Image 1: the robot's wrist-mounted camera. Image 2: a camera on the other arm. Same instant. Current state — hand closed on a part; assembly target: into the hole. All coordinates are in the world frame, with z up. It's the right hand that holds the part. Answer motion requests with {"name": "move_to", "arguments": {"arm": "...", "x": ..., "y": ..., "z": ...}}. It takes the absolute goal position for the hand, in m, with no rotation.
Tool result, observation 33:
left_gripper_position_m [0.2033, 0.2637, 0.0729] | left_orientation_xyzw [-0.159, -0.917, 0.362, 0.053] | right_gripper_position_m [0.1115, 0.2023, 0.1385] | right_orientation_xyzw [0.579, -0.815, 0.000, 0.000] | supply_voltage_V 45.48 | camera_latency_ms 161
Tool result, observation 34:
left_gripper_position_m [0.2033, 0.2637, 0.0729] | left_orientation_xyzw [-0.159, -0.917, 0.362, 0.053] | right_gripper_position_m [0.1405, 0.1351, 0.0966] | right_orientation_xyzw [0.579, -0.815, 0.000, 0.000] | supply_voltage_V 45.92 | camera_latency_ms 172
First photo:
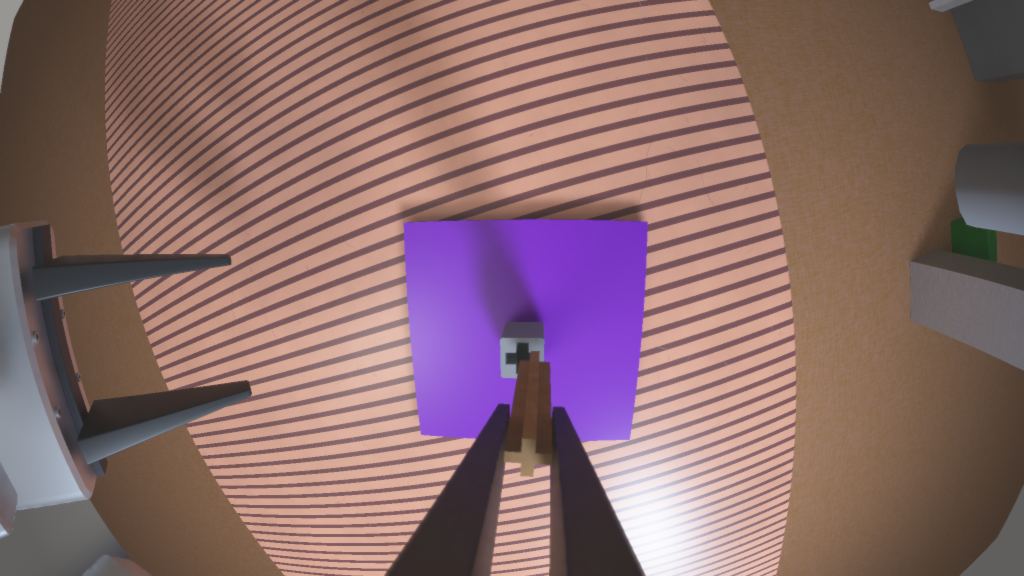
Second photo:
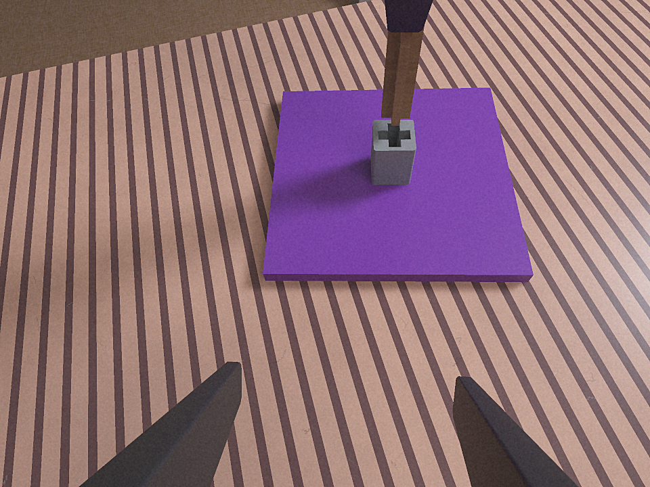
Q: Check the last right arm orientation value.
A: [0.579, -0.815, 0.000, 0.000]
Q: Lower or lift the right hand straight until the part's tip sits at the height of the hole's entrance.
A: {"name": "move_to", "arguments": {"arm": "right", "x": 0.1405, "y": 0.1351, "z": 0.0891}}
